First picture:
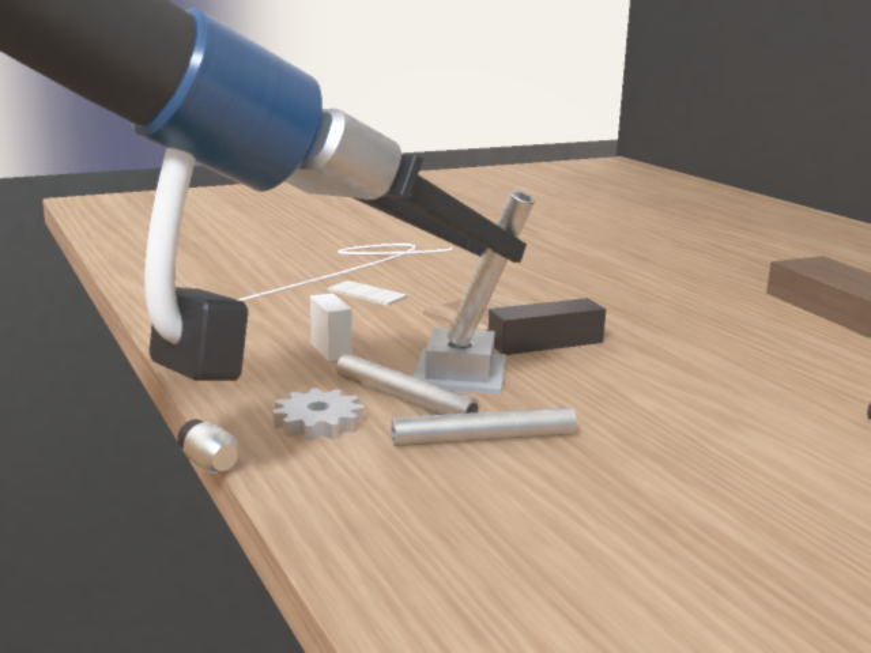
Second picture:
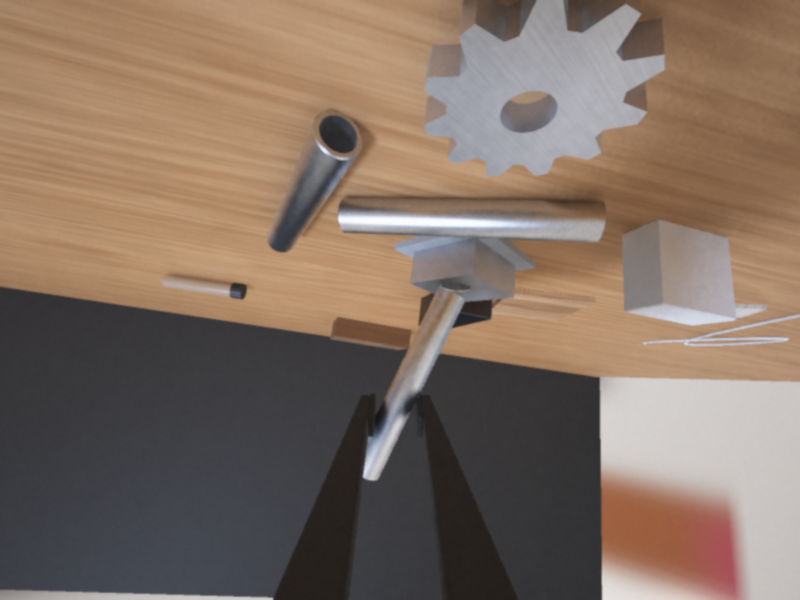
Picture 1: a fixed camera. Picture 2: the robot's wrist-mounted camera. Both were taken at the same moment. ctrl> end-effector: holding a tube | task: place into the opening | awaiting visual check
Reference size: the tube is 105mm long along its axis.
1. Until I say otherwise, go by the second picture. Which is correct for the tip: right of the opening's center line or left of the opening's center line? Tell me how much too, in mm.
Left, 1.6 mm
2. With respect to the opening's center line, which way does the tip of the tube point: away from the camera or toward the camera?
Toward
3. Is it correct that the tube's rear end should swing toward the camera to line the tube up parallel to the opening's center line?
Yes
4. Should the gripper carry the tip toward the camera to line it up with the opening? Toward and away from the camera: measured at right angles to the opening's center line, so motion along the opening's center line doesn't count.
No
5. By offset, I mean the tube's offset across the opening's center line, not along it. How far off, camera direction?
4.3 mm too close to the camera.
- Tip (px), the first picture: (458, 338)
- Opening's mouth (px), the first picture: (460, 344)
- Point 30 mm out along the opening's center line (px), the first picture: (461, 300)
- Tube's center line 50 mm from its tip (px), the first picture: (487, 274)
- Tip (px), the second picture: (451, 294)
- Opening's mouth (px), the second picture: (455, 287)
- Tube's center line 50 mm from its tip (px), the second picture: (411, 377)
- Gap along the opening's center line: 5.2 mm
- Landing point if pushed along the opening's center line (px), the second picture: (452, 284)
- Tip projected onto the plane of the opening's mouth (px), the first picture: (457, 346)
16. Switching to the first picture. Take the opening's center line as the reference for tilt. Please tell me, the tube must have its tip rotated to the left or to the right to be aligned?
To the right.
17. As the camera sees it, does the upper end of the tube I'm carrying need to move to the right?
No
